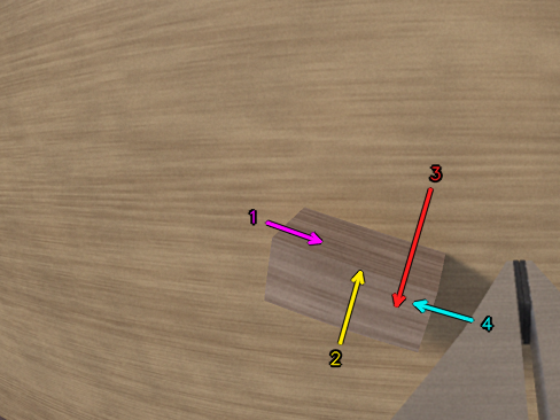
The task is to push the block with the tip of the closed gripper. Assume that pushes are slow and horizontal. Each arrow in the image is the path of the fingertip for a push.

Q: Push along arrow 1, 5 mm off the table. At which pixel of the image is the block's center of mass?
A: [356, 277]

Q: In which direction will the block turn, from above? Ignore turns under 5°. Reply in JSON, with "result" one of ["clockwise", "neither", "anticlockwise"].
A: {"result": "neither"}
